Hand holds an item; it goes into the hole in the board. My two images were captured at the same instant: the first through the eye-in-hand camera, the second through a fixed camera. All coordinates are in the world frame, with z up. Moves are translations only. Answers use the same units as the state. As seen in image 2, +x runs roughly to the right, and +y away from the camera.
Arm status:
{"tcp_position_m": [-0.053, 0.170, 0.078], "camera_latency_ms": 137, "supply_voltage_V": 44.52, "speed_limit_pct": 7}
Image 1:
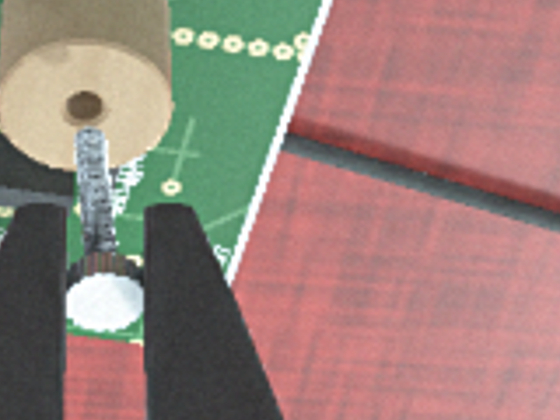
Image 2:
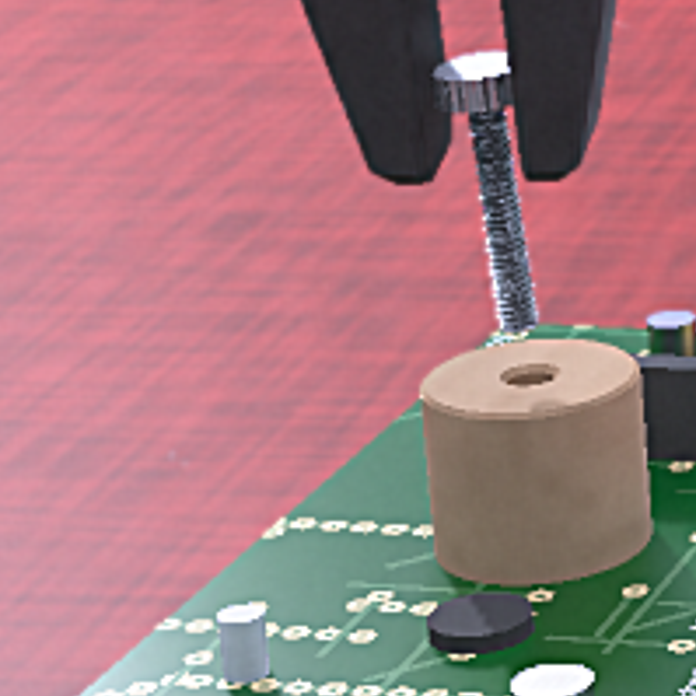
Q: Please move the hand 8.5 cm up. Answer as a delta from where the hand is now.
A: [0.000, 0.000, 0.085]
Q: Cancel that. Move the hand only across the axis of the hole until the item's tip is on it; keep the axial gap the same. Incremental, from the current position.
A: [0.001, 0.000, 0.000]
